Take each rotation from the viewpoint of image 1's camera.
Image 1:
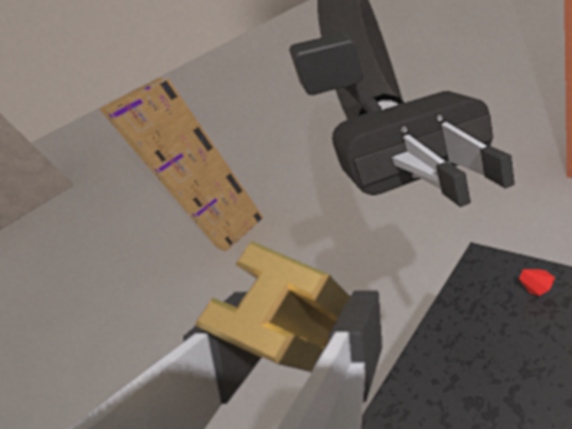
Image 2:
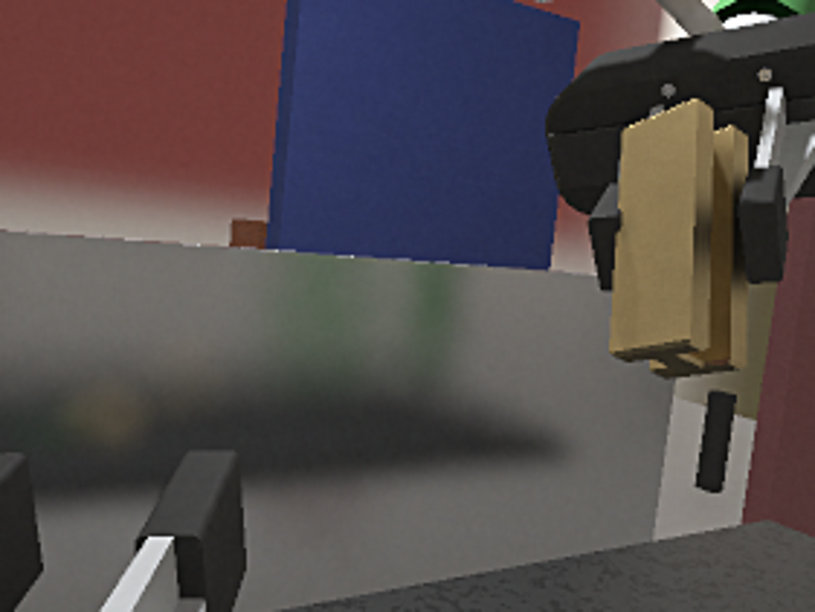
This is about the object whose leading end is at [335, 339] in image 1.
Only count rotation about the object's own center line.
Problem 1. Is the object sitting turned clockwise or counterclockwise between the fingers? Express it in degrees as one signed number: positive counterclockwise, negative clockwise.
-24
